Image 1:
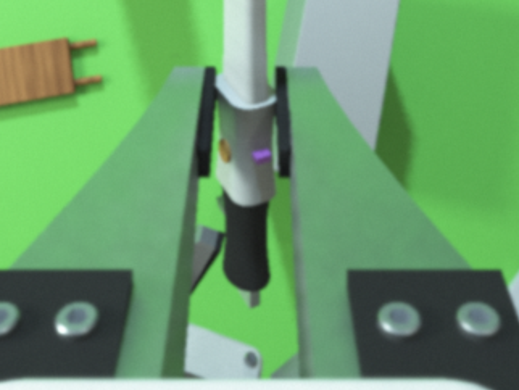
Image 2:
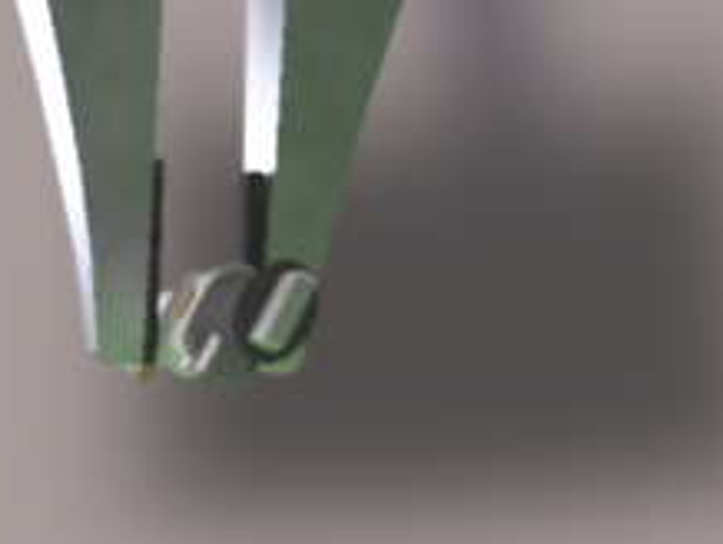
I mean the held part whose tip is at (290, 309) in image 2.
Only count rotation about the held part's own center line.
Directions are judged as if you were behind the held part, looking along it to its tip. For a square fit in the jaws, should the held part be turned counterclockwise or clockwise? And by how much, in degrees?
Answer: clockwise, 26°
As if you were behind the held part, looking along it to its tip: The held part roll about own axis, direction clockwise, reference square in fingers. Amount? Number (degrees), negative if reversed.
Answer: -26
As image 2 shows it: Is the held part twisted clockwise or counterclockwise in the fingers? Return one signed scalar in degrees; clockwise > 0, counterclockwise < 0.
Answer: 26
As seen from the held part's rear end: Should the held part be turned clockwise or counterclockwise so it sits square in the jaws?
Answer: clockwise
